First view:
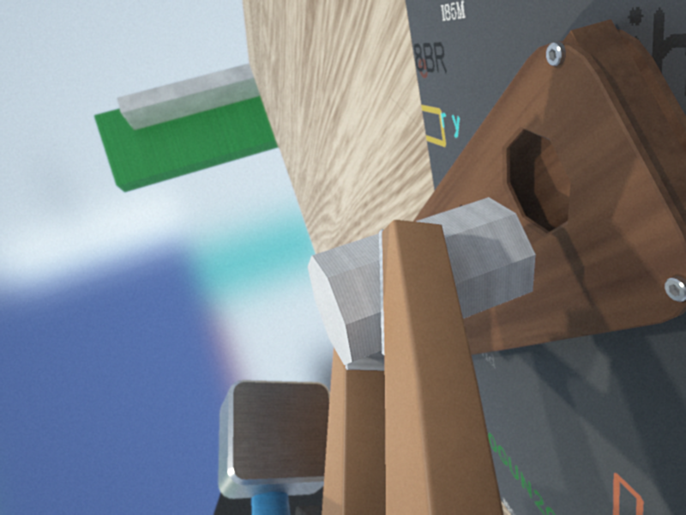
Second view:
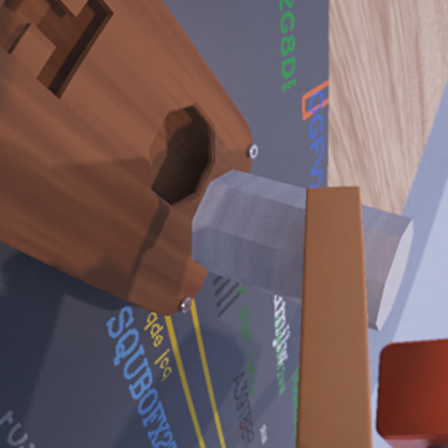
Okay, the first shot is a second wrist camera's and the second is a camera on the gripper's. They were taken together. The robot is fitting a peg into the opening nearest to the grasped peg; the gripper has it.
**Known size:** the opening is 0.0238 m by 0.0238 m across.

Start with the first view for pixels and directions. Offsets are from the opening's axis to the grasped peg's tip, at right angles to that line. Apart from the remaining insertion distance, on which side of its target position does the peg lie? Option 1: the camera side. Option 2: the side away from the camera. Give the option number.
1

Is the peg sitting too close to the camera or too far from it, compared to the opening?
Too close

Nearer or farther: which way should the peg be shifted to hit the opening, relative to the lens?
Farther

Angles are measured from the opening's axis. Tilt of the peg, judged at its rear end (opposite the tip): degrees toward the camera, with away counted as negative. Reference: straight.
4°

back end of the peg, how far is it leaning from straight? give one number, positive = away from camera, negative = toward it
-4°

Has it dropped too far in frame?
Yes

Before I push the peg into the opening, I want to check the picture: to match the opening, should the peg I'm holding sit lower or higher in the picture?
higher
